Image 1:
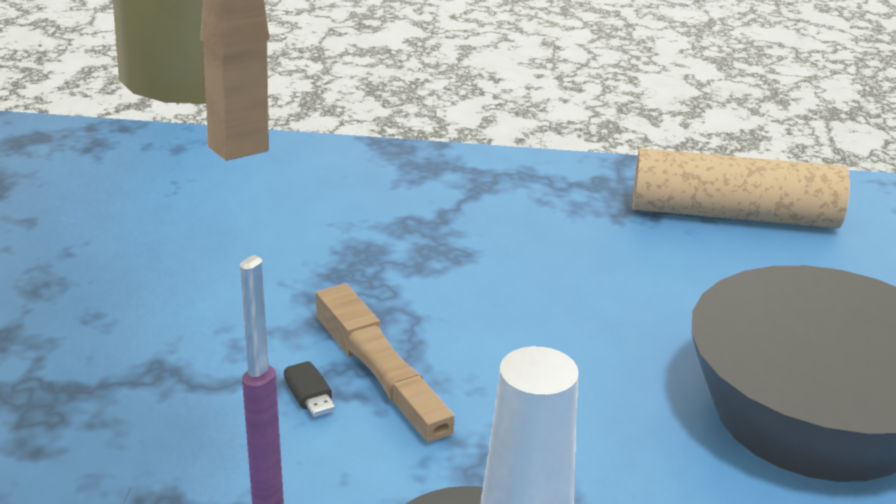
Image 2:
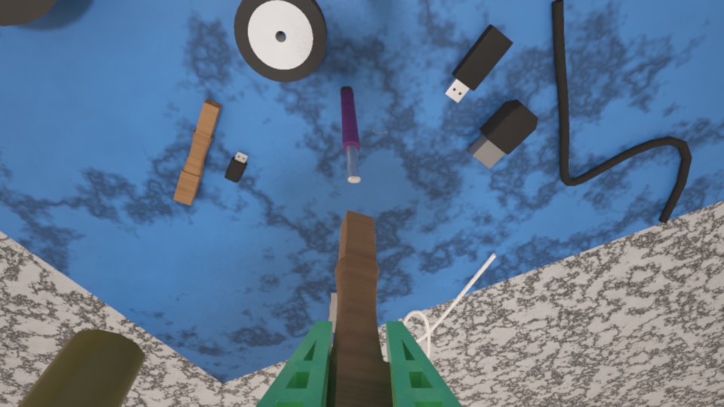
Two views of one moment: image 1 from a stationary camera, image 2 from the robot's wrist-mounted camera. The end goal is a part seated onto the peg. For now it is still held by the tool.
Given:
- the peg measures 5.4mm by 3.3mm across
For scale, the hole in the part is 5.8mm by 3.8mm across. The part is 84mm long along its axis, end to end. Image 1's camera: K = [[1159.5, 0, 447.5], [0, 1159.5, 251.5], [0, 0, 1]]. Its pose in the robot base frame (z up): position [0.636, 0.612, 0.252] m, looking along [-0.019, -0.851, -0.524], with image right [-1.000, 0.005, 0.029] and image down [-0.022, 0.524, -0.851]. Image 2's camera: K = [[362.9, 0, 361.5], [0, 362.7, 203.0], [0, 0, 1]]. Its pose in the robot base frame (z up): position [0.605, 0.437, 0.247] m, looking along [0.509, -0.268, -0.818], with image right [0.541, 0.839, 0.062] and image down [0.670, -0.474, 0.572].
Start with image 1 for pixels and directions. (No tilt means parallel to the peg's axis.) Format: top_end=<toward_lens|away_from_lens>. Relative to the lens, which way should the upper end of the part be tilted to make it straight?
top_end=toward_lens

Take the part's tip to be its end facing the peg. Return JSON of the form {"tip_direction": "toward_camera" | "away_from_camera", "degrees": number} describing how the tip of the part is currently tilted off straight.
{"tip_direction": "toward_camera", "degrees": 2}

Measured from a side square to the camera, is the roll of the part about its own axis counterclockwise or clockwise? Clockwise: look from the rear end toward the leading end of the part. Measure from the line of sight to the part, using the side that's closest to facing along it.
counterclockwise

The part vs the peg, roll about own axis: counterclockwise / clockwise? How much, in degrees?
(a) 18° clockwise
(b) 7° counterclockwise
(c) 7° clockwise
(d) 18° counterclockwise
a

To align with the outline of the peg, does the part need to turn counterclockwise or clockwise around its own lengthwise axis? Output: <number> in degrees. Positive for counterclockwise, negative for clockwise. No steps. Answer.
+18

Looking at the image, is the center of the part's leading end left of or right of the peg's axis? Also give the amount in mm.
left, 0.9 mm

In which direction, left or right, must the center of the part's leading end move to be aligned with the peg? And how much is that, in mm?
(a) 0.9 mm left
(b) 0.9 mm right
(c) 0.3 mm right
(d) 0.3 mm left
b

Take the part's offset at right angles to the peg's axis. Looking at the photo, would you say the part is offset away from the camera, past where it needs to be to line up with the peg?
Yes

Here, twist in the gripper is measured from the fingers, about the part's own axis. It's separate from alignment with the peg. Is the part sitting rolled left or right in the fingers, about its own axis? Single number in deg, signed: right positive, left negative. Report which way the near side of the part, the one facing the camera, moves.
-20

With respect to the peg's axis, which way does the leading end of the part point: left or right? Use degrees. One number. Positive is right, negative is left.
-2

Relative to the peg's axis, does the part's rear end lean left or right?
right
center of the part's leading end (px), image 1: [238, 149]
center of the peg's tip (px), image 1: [250, 259]
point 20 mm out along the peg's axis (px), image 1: [244, 178]
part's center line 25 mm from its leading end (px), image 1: [235, 32]
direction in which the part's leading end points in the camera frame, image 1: [-0.06, 0.87, 0.48]
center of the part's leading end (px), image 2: [357, 221]
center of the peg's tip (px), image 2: [354, 180]
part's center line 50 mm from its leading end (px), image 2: [356, 346]
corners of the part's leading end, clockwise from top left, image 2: [347, 209], [374, 217], [366, 233], [340, 226]
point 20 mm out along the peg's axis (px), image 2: [356, 209]
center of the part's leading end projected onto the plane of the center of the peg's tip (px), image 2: [354, 183]
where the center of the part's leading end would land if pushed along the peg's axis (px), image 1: [246, 257]

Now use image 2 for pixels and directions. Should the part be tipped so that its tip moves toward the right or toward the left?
Its tip should move toward the left.
